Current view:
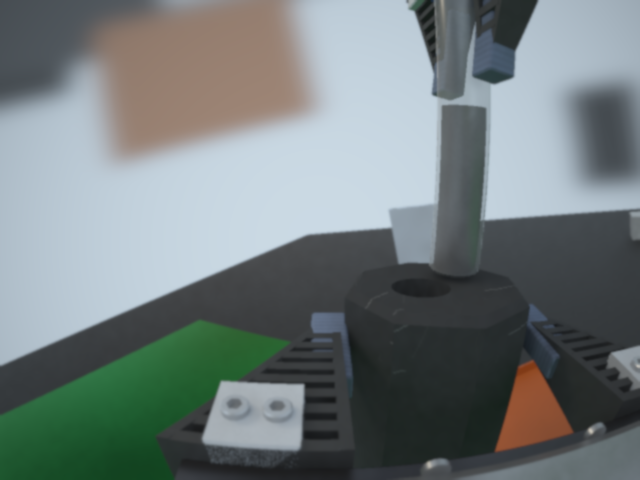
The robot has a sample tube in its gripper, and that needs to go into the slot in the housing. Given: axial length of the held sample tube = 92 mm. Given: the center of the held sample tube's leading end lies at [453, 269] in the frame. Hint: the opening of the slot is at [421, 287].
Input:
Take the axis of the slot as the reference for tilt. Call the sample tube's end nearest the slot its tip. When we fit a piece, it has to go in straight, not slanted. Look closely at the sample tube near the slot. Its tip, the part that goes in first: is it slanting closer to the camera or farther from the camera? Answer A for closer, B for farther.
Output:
B
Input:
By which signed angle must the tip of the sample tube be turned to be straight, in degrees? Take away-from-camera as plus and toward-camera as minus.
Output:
-5°
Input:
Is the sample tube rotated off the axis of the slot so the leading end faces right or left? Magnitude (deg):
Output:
2° left
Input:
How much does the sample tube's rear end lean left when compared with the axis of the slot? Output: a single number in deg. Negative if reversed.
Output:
-2
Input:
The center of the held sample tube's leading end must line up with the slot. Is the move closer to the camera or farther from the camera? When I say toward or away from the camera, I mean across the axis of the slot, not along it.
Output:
Closer
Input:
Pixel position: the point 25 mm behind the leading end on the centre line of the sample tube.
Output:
[460, 192]
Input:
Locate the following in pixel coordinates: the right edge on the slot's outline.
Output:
[451, 289]
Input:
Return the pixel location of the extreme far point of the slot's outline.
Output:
[422, 278]
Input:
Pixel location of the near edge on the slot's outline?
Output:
[418, 297]
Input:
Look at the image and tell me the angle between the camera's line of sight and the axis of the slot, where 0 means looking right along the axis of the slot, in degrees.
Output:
72
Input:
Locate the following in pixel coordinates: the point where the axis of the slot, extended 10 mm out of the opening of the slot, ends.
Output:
[422, 253]
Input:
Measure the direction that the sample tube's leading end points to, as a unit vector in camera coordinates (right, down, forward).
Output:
[0.01, 0.96, 0.29]
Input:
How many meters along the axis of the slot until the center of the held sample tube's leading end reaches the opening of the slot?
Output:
0.002 m
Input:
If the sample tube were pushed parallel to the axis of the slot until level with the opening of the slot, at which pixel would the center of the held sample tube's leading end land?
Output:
[453, 275]
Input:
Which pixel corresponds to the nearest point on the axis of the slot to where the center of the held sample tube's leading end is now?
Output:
[421, 280]
